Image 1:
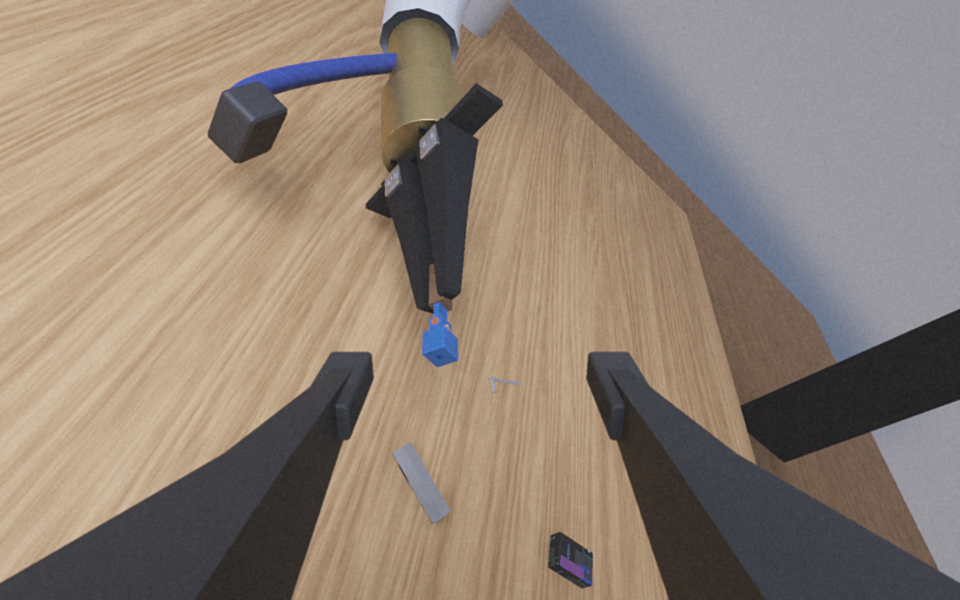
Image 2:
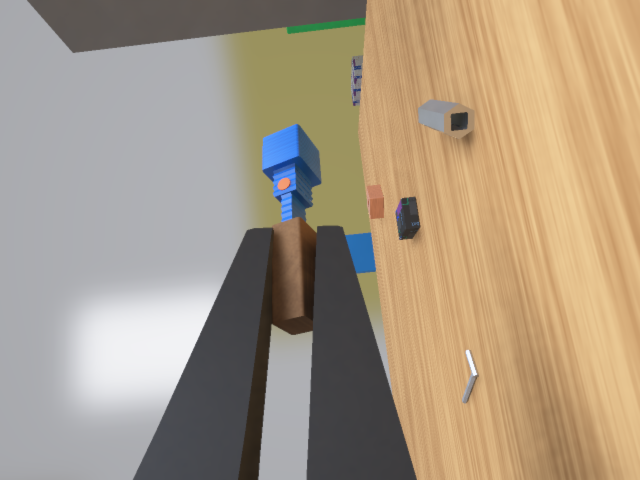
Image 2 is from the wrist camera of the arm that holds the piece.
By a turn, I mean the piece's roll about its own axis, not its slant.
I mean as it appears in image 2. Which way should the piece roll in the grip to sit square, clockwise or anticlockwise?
Clockwise
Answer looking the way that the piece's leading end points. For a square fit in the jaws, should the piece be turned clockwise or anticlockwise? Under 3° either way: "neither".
Clockwise
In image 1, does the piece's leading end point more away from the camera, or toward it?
Toward
